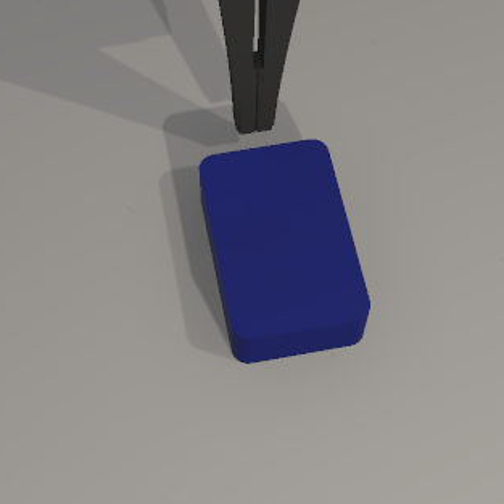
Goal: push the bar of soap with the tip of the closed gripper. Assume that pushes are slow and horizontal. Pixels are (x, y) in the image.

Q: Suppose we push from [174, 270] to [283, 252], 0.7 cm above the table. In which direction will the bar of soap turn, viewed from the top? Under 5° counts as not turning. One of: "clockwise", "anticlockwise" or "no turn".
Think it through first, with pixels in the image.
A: In the image, it goes mostly right.
The center of mass is at [280, 248]. Projected to the push's height, it's at [280, 254].
The push's line passes through the center of mass.
Pushing right, through the center of mass, slides it with almost no turn.
Answer: no turn
